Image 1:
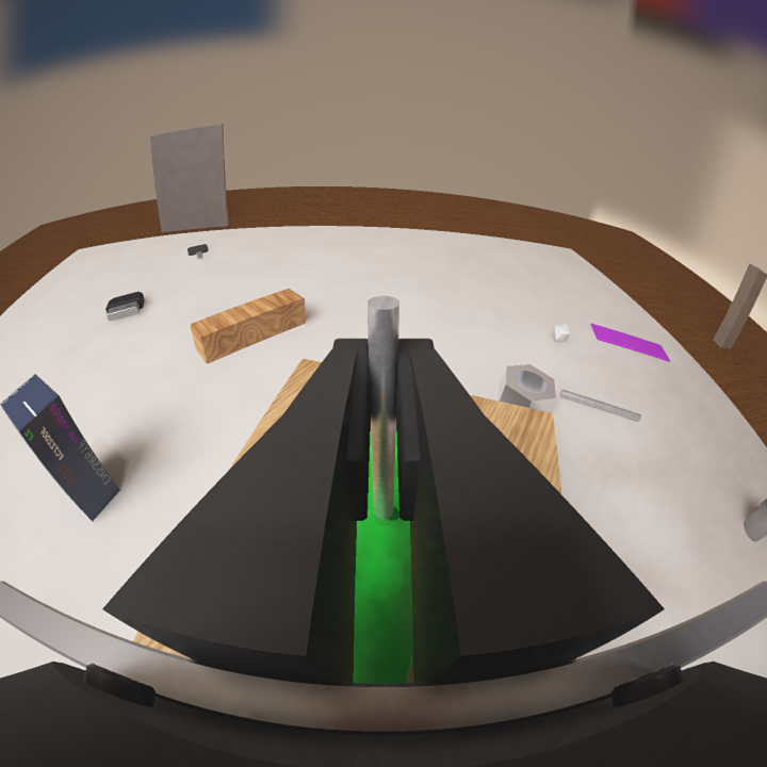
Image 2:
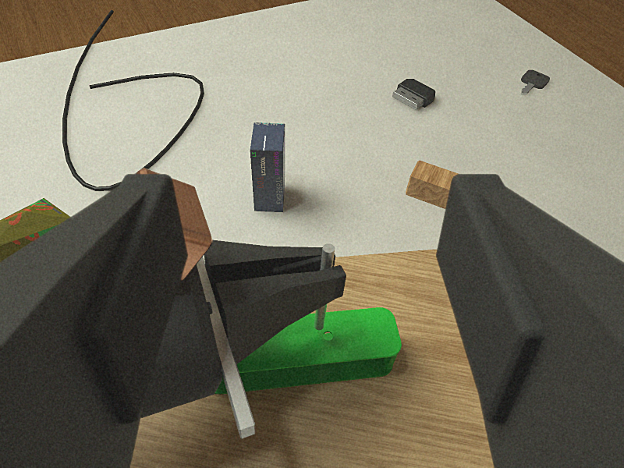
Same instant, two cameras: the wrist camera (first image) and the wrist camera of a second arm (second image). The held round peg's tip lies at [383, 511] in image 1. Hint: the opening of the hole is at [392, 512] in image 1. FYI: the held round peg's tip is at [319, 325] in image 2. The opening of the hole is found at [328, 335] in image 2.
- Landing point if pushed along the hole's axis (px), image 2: [318, 333]
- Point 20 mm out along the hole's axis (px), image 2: [330, 318]
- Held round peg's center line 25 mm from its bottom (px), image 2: [322, 298]
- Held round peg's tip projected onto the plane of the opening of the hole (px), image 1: [381, 525]
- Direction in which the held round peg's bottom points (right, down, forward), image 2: [-0.06, 0.69, 0.72]
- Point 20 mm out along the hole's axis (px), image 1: [399, 476]
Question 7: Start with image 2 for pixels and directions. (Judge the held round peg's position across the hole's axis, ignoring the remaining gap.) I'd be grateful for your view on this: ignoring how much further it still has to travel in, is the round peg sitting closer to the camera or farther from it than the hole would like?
farther
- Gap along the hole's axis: 8.8 mm
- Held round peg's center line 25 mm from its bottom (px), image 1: [383, 454]
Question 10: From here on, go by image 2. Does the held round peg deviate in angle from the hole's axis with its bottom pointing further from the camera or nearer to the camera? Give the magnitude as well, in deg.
Nearer, 5 degrees
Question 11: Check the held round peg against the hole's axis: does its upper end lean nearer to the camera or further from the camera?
Further
